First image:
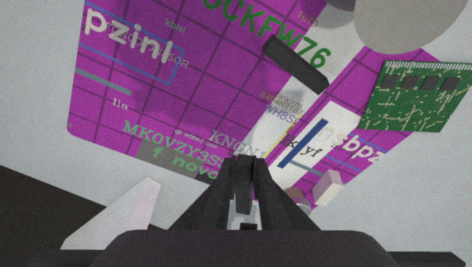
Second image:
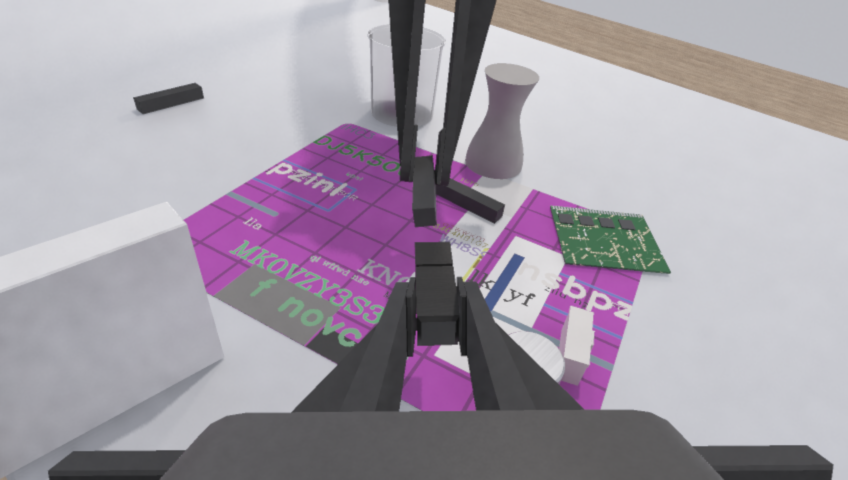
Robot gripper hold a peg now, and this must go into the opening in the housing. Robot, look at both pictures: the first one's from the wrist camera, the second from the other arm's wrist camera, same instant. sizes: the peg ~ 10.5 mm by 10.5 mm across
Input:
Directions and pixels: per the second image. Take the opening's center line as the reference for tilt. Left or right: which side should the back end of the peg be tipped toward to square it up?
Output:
Left

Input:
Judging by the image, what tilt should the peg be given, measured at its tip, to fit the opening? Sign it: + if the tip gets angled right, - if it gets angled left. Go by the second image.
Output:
2°

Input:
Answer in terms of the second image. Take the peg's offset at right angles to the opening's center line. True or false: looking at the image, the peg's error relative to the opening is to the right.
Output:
False

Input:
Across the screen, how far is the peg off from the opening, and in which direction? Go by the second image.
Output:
2.2 mm to the left

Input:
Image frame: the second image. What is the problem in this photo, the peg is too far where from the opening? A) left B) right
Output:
A
